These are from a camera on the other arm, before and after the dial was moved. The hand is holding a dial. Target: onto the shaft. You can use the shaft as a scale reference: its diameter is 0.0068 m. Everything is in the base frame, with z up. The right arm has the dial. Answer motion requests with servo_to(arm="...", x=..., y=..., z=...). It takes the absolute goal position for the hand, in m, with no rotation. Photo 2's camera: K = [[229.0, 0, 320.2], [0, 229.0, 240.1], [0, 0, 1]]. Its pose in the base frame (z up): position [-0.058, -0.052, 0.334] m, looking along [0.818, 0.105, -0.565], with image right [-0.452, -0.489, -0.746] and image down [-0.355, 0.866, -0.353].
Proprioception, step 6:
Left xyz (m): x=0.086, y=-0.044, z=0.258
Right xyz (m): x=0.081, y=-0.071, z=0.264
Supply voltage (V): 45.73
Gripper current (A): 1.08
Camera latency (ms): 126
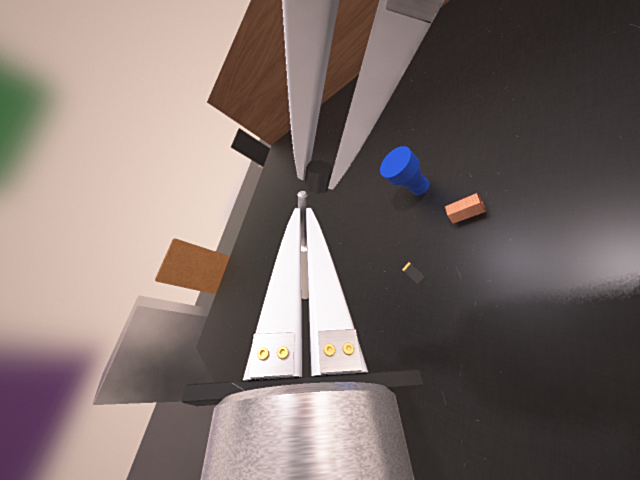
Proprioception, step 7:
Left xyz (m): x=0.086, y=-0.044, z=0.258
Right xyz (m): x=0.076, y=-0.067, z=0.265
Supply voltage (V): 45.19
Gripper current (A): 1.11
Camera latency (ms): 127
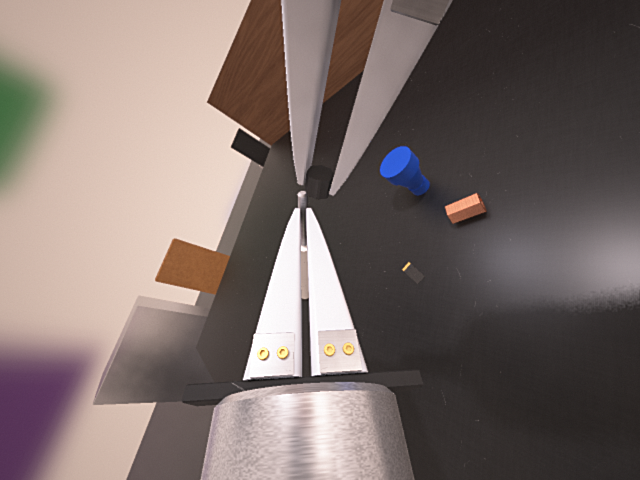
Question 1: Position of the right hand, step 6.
x=0.081, y=-0.071, z=0.264
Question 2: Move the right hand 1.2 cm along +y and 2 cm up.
servo_to(arm="right", x=0.076, y=-0.055, z=0.285)
